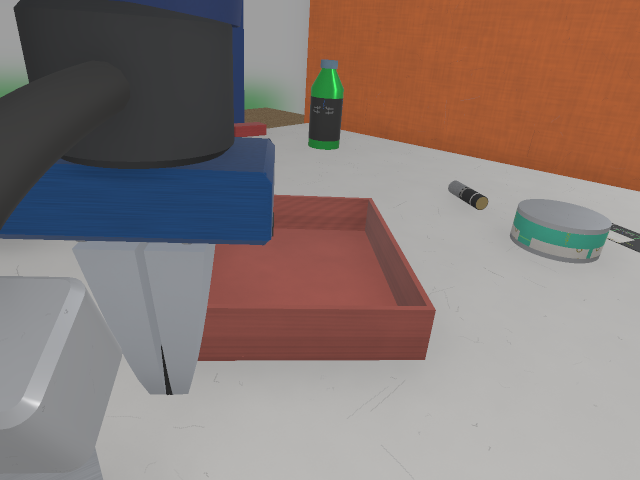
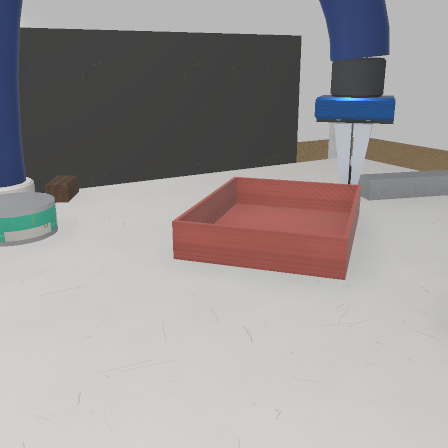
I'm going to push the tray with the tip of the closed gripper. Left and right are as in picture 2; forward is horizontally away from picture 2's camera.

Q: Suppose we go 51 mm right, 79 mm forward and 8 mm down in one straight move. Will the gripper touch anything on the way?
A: Yes
